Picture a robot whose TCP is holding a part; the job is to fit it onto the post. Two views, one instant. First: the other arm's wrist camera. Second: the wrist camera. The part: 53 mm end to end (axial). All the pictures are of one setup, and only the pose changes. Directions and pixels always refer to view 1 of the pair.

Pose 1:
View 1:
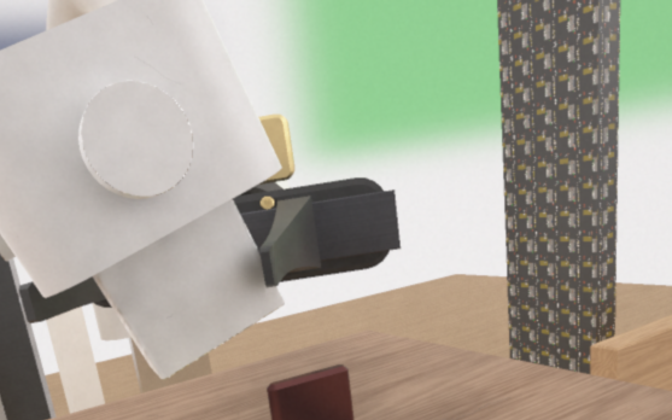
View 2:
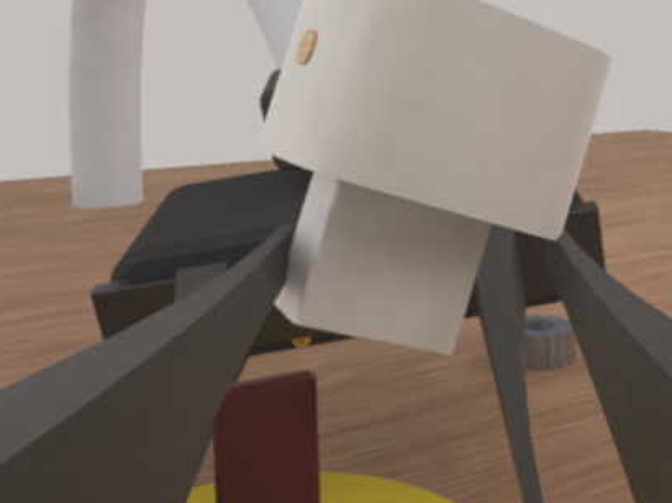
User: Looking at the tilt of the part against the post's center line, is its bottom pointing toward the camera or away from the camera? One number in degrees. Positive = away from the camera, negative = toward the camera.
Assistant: 6

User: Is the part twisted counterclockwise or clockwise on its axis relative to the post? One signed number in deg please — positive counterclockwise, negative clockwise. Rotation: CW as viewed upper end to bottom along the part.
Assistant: -1

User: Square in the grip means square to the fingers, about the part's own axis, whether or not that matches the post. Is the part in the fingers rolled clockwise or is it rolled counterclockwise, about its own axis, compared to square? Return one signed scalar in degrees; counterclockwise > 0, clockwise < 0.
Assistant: 25

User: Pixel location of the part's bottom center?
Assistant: [217, 336]

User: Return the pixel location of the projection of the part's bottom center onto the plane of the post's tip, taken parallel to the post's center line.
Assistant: [225, 379]

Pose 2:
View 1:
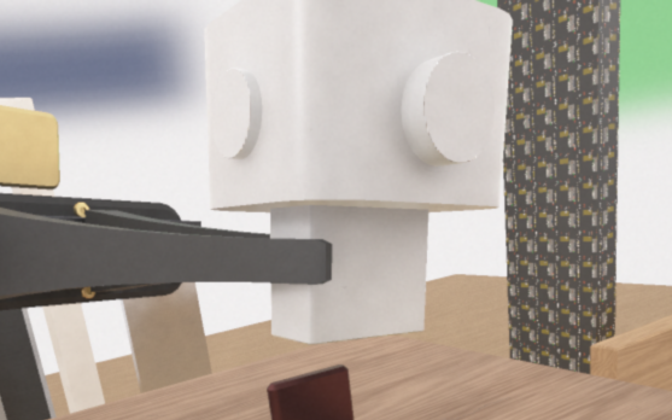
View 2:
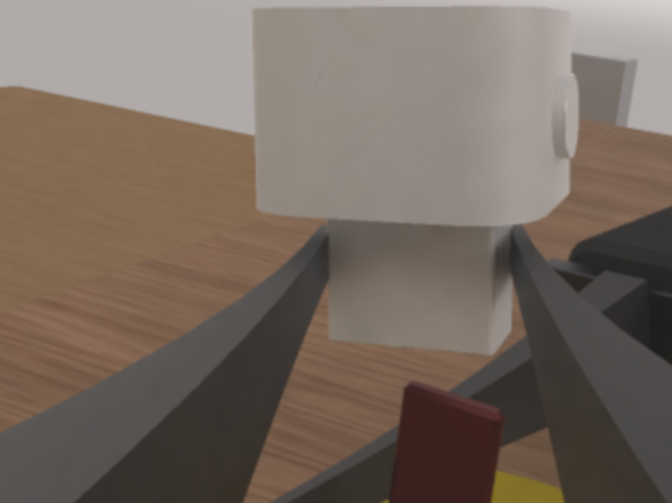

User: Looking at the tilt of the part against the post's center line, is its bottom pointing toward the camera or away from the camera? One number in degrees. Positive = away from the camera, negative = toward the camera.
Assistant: -4

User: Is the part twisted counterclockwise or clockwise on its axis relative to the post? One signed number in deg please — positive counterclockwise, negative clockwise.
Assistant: 9

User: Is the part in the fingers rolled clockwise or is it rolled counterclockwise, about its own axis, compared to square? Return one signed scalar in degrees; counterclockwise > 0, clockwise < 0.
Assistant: -17

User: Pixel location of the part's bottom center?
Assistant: [349, 333]

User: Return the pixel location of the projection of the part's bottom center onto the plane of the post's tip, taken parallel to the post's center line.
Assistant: [353, 367]

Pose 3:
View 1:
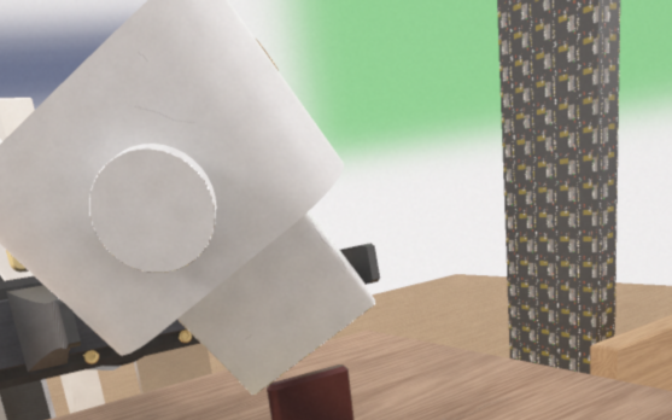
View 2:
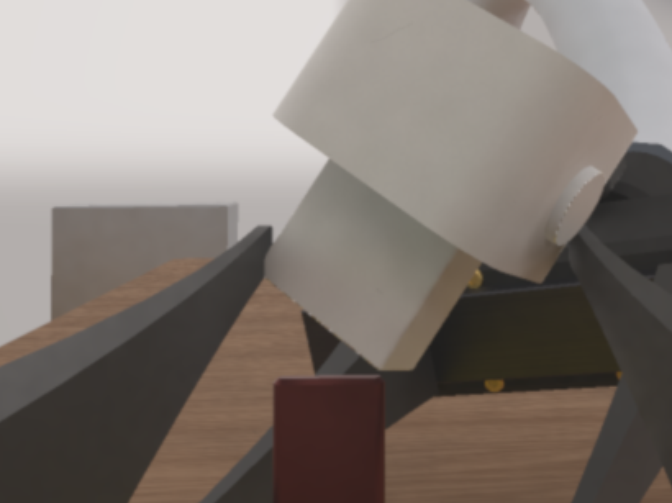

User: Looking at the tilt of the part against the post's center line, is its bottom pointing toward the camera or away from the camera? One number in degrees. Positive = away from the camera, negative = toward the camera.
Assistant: 13

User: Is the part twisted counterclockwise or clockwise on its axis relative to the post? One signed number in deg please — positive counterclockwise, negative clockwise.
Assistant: -24

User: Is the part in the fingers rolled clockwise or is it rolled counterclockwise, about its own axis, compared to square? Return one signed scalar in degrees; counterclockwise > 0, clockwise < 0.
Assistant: -25

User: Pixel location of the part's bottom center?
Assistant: [308, 336]

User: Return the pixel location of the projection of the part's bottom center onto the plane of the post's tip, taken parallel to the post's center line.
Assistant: [314, 378]

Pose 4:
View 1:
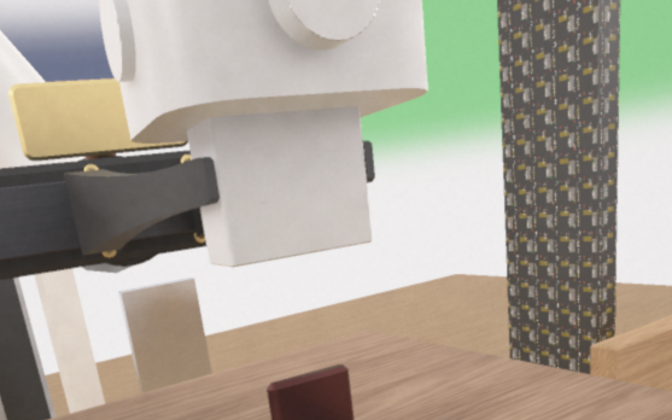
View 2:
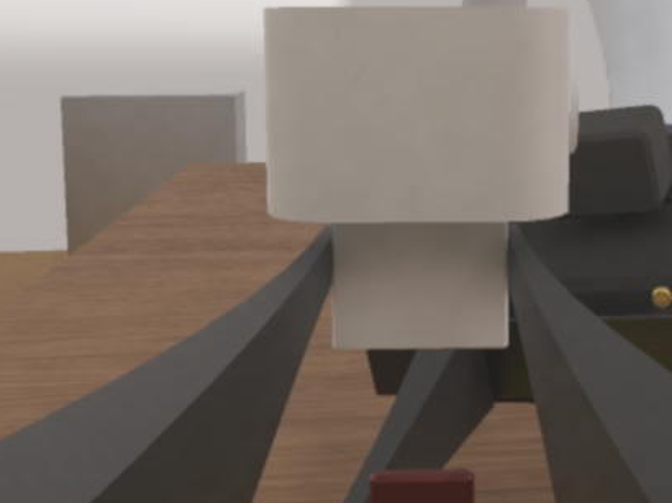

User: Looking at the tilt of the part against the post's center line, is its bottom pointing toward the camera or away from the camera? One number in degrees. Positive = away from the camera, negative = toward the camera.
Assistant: 0

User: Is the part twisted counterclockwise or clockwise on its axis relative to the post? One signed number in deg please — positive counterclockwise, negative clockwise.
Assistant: 0

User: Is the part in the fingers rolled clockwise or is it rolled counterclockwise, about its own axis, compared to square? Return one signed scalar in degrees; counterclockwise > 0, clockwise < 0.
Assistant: 0

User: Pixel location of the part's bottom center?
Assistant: [291, 253]

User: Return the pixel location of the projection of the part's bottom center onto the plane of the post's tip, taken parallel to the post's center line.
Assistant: [307, 374]

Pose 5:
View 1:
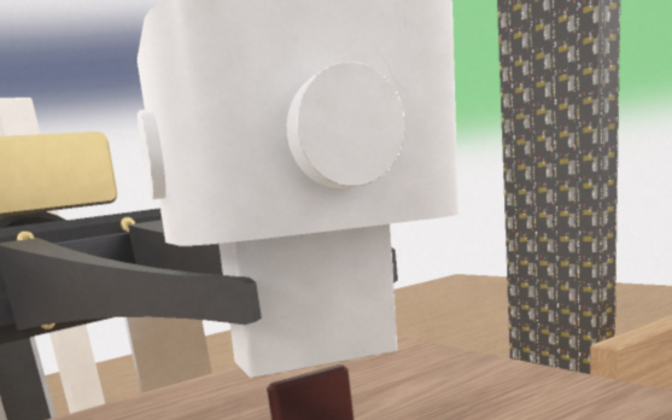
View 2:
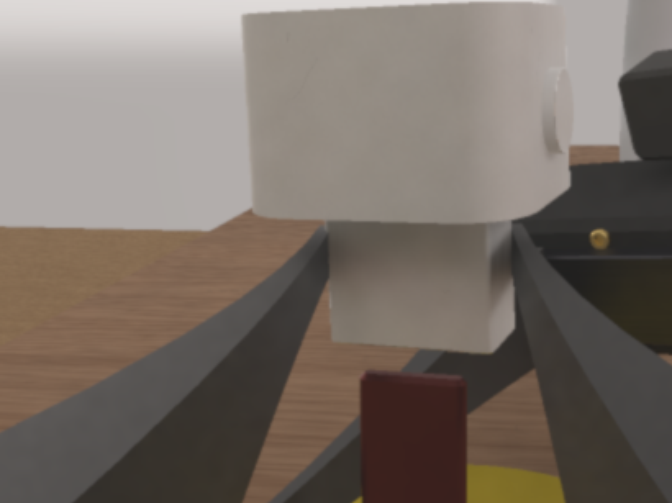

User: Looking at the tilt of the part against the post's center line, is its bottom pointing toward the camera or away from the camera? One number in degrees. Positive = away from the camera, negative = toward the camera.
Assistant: -1

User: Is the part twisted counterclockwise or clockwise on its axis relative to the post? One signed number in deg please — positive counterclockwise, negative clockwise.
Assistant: -7

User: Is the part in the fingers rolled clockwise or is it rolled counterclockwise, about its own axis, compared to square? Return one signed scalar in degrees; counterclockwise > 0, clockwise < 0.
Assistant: -20

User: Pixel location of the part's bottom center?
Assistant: [314, 357]

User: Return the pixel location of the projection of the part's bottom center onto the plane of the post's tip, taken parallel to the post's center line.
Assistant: [318, 380]

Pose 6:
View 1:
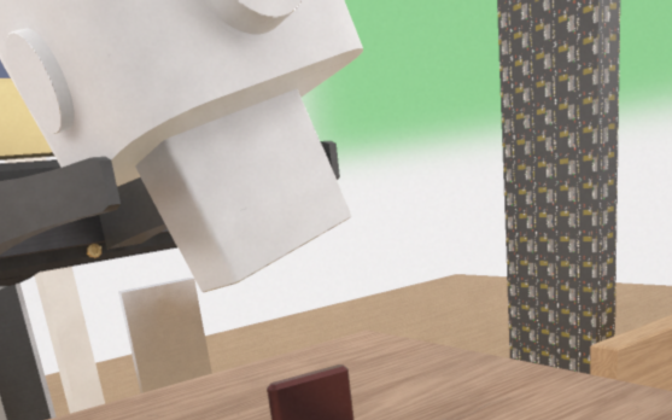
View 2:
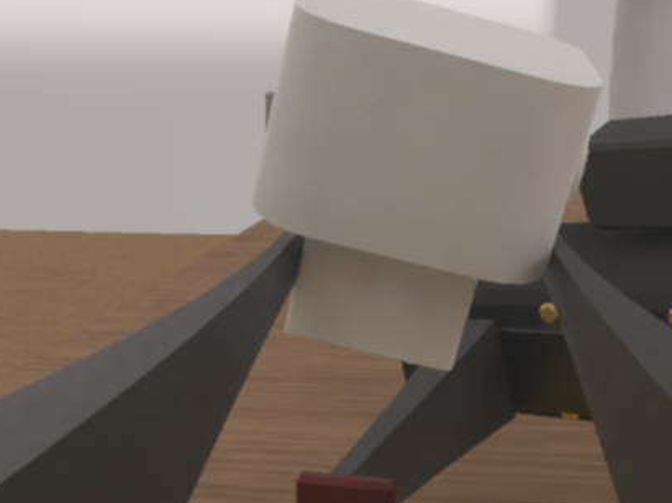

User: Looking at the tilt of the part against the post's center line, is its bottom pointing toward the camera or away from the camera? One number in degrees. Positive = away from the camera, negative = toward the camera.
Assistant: 1

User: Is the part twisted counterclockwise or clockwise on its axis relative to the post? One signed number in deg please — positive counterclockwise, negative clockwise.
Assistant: 13

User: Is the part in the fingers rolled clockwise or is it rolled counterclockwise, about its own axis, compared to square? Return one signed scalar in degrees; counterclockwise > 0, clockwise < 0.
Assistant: -1

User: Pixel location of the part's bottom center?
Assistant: [278, 254]

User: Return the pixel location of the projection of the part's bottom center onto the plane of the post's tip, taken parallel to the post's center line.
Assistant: [296, 382]
